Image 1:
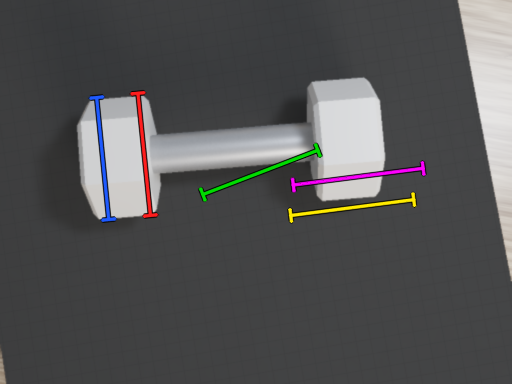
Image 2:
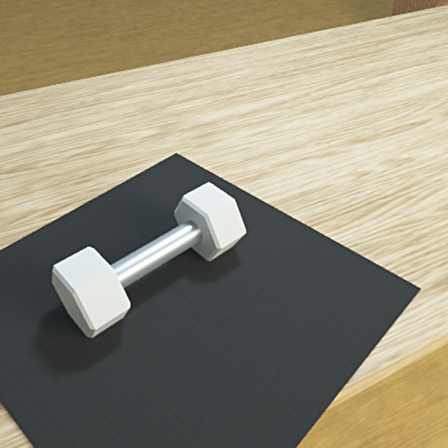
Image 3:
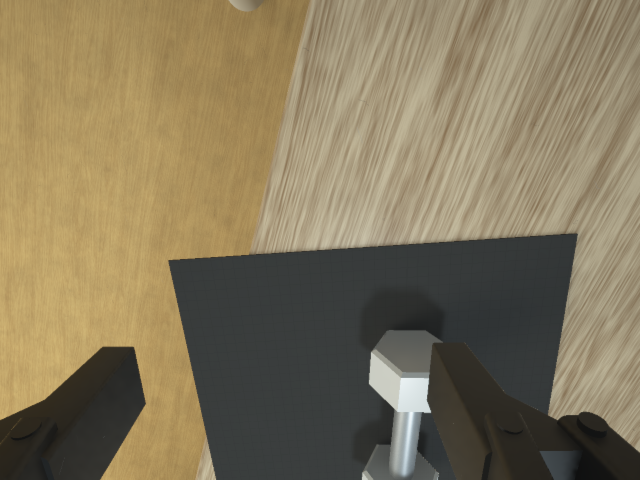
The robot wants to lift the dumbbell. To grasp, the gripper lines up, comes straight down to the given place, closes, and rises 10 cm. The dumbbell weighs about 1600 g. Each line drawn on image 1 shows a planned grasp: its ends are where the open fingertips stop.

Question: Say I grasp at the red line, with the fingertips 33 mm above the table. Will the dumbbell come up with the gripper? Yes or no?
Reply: No
